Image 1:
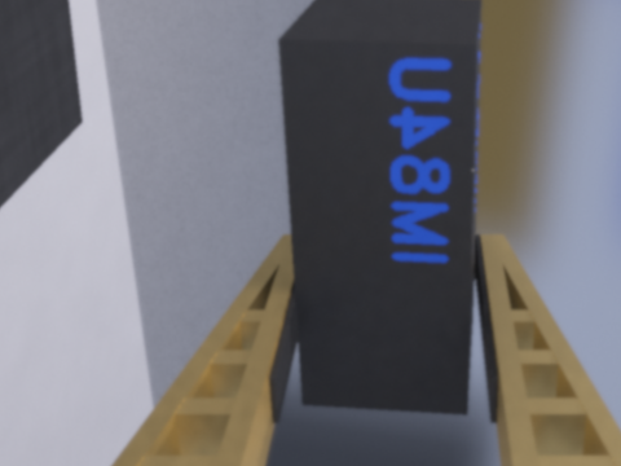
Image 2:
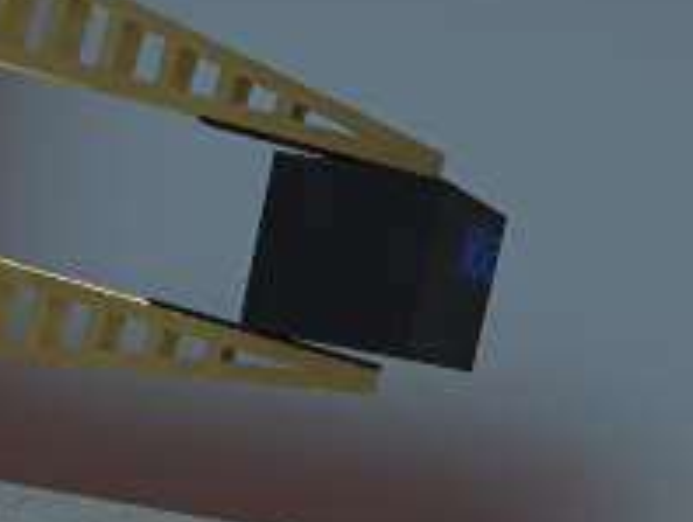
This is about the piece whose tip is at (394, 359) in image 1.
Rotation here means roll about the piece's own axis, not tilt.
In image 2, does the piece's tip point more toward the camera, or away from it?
toward

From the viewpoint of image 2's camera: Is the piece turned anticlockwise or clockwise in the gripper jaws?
anticlockwise

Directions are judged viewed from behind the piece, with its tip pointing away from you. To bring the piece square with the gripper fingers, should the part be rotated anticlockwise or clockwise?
anticlockwise

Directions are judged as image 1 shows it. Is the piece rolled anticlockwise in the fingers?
no

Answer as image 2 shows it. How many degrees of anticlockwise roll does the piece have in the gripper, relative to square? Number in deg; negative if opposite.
+5
